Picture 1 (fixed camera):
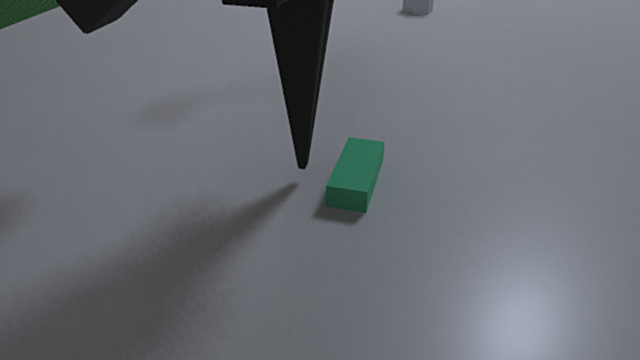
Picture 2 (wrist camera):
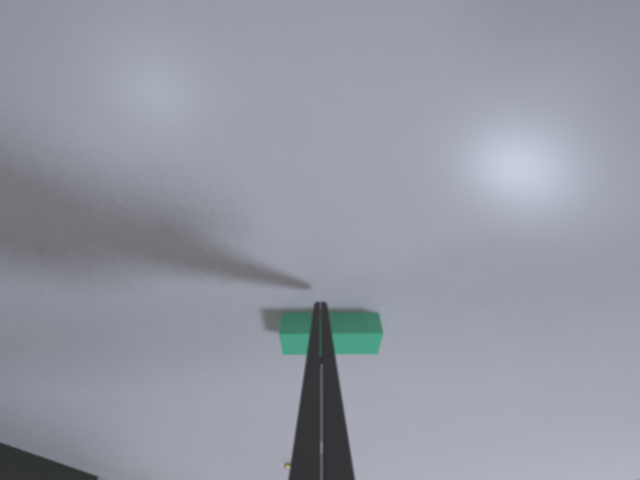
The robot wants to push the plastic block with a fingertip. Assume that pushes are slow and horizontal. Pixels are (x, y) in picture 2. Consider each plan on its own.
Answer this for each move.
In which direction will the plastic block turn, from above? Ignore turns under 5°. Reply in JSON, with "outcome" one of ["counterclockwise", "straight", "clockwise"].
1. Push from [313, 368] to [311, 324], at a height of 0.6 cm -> {"outcome": "clockwise"}
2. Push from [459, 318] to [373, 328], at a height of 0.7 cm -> {"outcome": "straight"}
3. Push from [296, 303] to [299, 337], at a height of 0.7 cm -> {"outcome": "counterclockwise"}
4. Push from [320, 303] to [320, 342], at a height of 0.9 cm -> {"outcome": "counterclockwise"}
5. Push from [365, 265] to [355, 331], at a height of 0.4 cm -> {"outcome": "clockwise"}
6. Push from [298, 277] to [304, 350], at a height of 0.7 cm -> {"outcome": "counterclockwise"}
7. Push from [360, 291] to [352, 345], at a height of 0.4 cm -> {"outcome": "clockwise"}
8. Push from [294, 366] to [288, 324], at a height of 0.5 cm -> {"outcome": "clockwise"}
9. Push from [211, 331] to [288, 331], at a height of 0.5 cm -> {"outcome": "straight"}
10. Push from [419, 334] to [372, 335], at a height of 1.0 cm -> {"outcome": "straight"}
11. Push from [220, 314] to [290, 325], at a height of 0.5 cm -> {"outcome": "straight"}
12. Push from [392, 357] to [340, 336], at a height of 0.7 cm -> {"outcome": "counterclockwise"}
